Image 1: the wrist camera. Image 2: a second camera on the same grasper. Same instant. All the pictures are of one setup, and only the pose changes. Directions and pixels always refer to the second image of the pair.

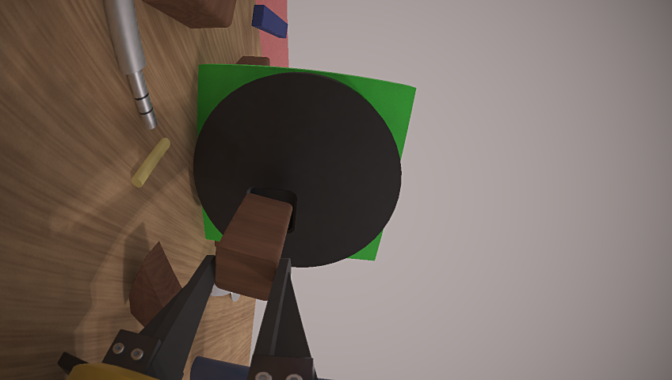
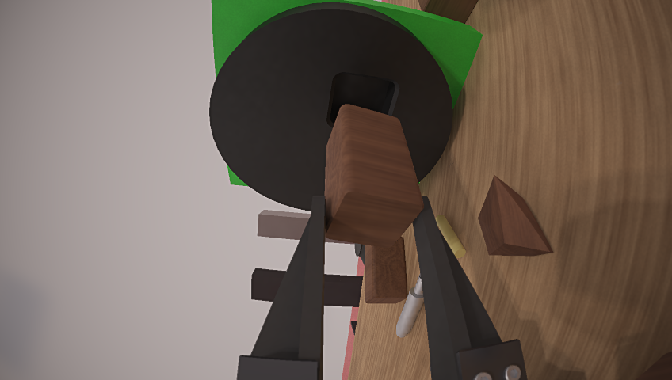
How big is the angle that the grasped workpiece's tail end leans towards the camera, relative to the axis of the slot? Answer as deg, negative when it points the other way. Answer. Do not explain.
0.0

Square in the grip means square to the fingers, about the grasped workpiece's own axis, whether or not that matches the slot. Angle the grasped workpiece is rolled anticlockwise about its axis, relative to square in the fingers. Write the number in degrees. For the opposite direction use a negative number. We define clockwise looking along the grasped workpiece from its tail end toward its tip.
-16.5
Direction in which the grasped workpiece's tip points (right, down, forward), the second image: [0.00, -0.75, 0.66]

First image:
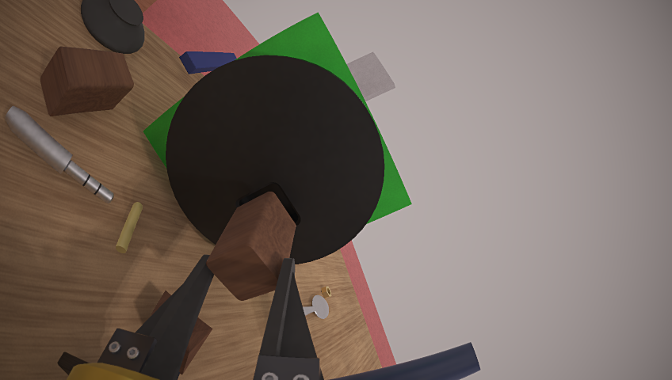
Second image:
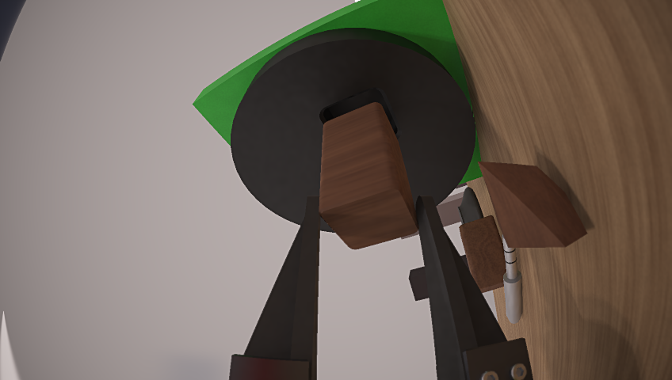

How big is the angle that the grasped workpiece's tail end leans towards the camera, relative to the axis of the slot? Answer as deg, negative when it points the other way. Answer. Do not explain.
0.0

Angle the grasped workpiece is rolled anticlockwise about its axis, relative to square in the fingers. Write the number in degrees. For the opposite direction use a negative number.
27.2
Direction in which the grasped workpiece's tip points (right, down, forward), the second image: [0.00, -0.75, 0.66]

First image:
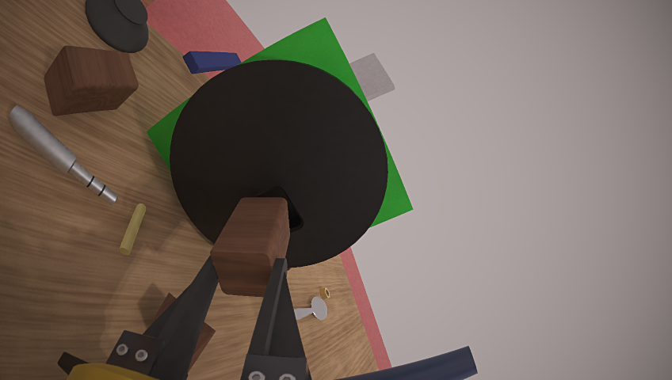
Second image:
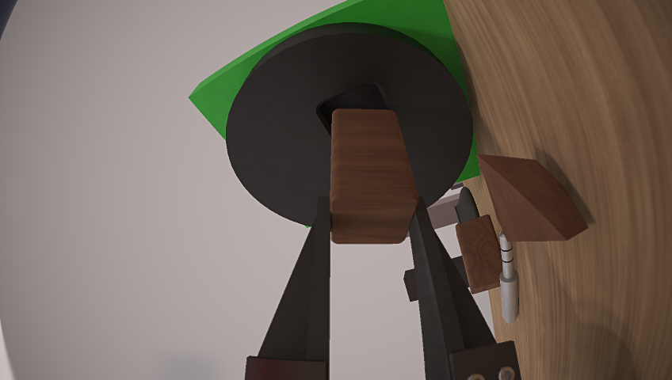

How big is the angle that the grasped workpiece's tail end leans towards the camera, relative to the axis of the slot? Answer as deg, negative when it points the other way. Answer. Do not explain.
-0.2

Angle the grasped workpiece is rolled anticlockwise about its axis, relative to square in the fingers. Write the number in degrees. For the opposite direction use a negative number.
0.0
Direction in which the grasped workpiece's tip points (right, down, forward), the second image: [0.01, -0.75, 0.66]

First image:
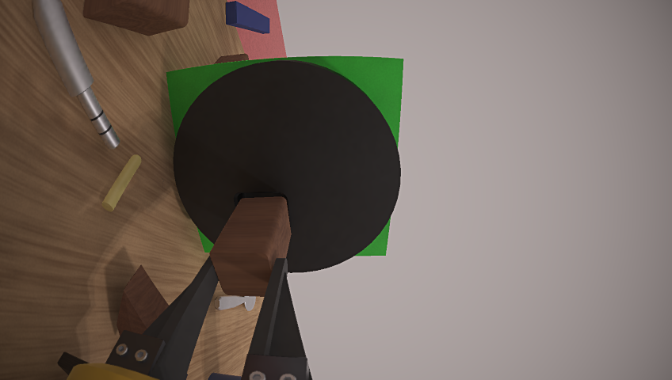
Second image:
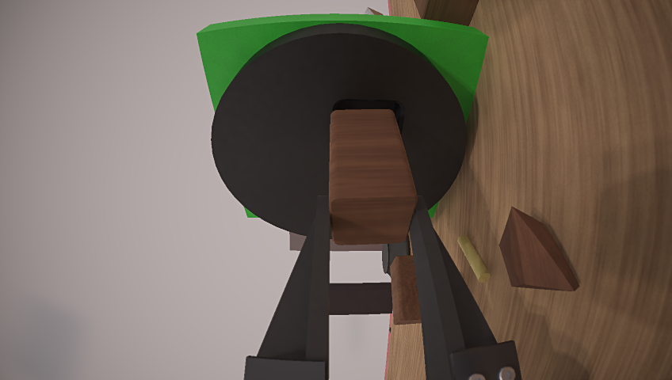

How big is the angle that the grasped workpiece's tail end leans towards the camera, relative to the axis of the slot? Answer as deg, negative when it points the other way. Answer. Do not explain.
-1.7

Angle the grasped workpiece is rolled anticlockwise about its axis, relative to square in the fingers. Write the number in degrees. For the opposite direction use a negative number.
2.5
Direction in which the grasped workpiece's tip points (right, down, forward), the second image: [0.00, -0.75, 0.66]

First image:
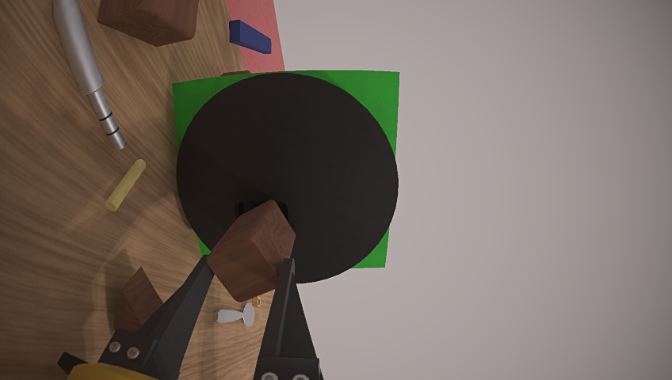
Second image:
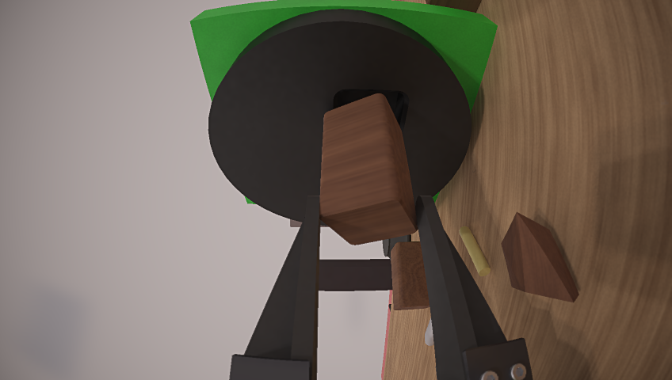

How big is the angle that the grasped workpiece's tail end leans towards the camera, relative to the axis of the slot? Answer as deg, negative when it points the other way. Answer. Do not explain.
-6.0

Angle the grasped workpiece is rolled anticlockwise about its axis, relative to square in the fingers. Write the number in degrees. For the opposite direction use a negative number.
27.5
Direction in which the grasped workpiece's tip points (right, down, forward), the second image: [0.01, -0.85, 0.53]
